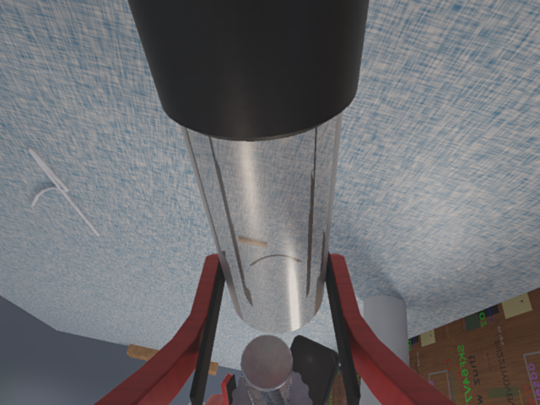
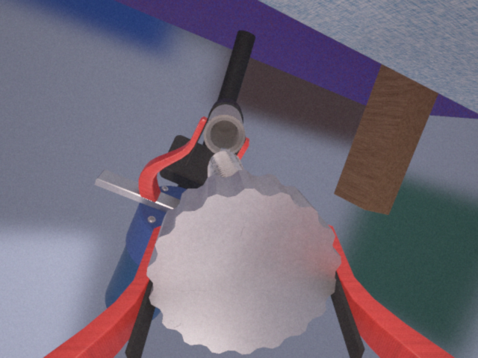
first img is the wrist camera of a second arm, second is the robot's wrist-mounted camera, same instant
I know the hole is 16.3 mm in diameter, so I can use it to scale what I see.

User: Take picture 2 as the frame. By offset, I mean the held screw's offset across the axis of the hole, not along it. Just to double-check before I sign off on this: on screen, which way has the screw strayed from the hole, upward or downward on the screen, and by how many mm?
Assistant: Downward, 8.8 mm

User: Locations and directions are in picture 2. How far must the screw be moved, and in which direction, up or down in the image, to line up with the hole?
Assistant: 8.8 mm up

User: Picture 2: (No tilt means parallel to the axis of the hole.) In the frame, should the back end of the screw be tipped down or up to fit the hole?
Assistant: down

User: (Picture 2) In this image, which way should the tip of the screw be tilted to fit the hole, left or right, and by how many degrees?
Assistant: Right, 4 degrees

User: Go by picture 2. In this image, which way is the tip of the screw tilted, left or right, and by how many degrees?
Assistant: Left, 4 degrees
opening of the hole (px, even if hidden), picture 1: (277, 287)
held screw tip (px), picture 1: (266, 360)
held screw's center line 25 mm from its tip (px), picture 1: (268, 381)
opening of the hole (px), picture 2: (224, 135)
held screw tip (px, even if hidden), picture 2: (224, 166)
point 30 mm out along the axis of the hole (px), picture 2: (223, 149)
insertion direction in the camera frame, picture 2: [-0.05, -0.35, 0.94]
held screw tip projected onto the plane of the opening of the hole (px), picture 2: (225, 151)
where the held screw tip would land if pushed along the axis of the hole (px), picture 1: (258, 317)

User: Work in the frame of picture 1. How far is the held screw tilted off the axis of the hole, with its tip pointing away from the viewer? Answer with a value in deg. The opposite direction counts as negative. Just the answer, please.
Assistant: -4

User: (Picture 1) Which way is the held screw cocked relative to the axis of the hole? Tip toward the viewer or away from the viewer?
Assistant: toward
